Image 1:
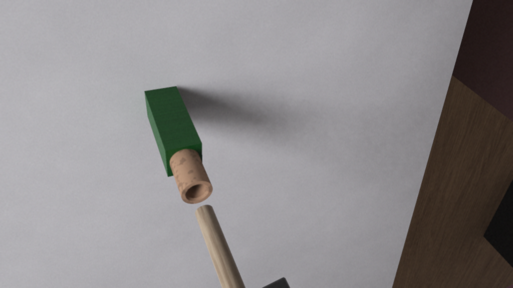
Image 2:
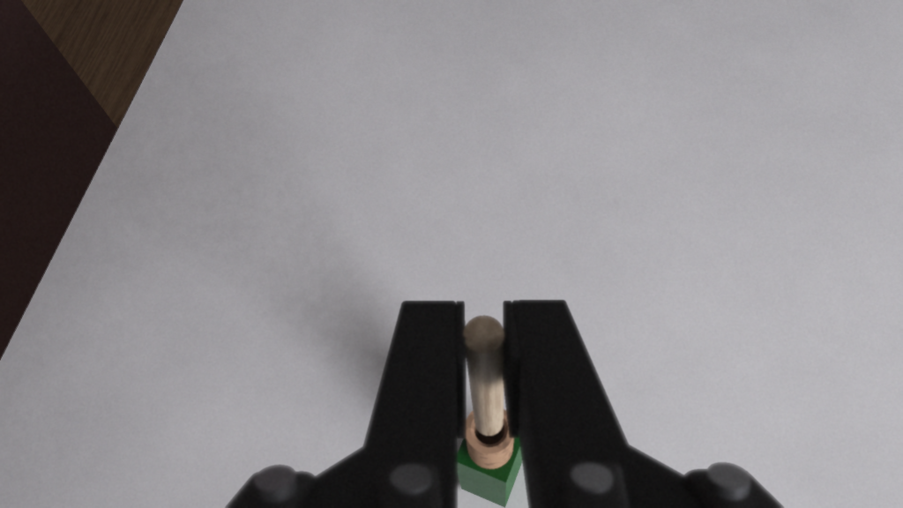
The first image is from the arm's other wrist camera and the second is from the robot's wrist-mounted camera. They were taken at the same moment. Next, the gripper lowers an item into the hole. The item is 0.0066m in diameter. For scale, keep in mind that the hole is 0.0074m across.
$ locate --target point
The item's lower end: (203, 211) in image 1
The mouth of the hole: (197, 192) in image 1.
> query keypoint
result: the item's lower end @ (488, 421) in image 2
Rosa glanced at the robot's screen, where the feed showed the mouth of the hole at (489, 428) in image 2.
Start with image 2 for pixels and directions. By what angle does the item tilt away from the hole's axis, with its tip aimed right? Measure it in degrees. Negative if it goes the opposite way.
0
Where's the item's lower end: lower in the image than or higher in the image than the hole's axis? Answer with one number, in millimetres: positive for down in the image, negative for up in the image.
+1
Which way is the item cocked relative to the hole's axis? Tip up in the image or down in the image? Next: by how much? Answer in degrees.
0°
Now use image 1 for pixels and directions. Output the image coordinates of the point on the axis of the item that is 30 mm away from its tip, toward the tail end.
(232, 284)
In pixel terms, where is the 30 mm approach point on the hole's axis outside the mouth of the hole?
(223, 259)
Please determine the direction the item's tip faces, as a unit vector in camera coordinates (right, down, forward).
[-0.37, -0.63, 0.68]
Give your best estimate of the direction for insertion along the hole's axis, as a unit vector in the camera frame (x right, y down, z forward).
[-0.37, -0.64, 0.67]
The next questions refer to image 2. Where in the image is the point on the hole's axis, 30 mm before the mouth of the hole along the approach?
(487, 392)
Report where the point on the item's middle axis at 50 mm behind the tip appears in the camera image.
(484, 347)
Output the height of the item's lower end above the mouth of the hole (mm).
10 mm
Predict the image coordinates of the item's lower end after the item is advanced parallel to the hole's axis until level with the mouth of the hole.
(489, 431)
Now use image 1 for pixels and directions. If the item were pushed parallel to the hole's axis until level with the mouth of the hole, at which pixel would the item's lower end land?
(196, 191)
